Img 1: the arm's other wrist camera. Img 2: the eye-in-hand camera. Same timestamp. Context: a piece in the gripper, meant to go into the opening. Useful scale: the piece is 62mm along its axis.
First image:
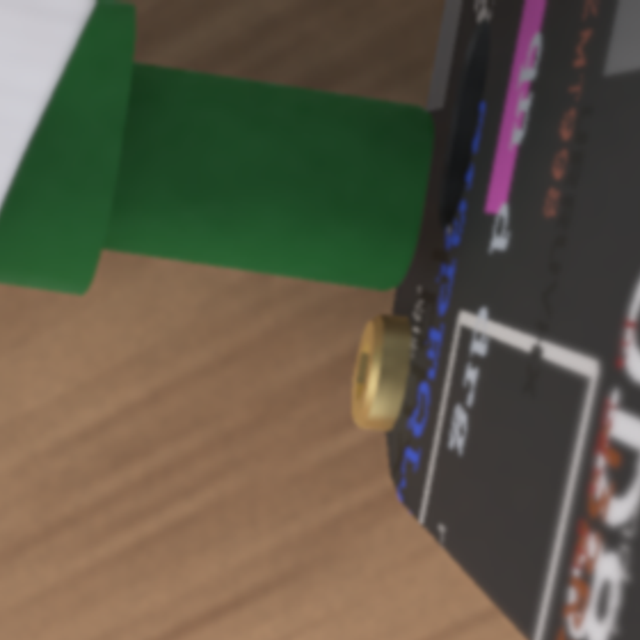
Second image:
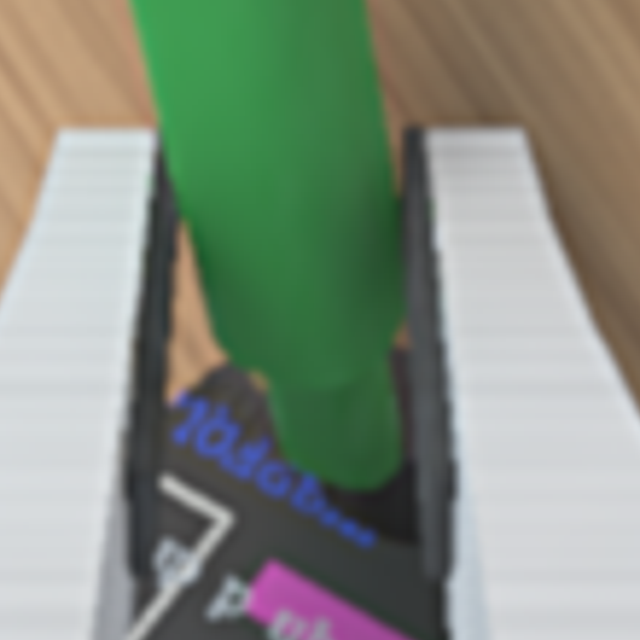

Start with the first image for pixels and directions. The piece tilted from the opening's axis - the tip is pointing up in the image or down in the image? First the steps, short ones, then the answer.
Tip at [408, 200]
10 mm back along its center line: [194, 168]
If it were straight, that would be at [191, 177]
The difference has a component of 9.3 px up in the image
At about 22.79 px/mm, that's 9.3 / 22.79 = 0.4 mm
Its rear end leans asin(0.4 / 10) = 2° that way, so its tip points down in the image
Answer: down
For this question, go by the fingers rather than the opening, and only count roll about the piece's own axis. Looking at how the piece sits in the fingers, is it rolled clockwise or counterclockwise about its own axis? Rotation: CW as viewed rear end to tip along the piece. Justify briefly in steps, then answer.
Across its tip, its midline runs from [395, 287] to [422, 114]
Square in the fingers, that would run from [406, 275] to [411, 129]
So it's rolled about 23° clockwise
Answer: clockwise
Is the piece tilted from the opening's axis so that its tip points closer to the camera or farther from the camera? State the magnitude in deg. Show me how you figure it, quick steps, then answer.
Tip at [408, 200]
10 mm back along its center line: [194, 168]
If it were straight, that would be at [191, 177]
The difference has a component of 1.1 px closer to the camera
At about 1.18 px/mm, that's 1.1 / 1.18 = 0.9 mm
Its rear end leans asin(0.9 / 10) = 5° that way, so its tip points farther from the camera
Answer: 5° farther
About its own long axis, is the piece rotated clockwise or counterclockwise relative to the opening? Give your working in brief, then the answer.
Across its tip, its midline runs from [395, 287] to [422, 114]
Matched to the opening, that would run from [390, 287] to [428, 111]
So it's rolled about 12° counterclockwise
Answer: counterclockwise
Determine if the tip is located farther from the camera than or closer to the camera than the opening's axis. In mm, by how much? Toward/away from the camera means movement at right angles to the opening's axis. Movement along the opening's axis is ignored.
0.0 mm
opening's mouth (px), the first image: [463, 125]
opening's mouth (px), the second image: [388, 492]
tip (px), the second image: [342, 446]
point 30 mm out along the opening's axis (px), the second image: [333, 115]
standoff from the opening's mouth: 1.8 mm
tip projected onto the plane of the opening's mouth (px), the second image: [345, 467]
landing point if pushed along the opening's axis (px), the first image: [448, 205]
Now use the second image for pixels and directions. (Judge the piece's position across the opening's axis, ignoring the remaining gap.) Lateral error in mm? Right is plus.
-2.5 mm
